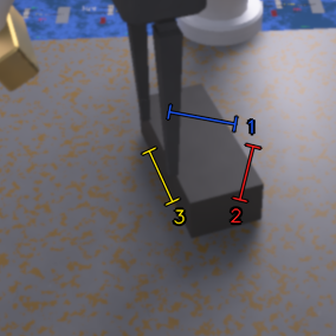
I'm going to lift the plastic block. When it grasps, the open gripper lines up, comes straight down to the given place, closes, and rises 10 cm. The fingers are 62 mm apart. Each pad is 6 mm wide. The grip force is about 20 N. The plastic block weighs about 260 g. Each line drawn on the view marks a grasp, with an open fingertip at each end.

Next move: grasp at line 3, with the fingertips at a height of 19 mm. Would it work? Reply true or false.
false
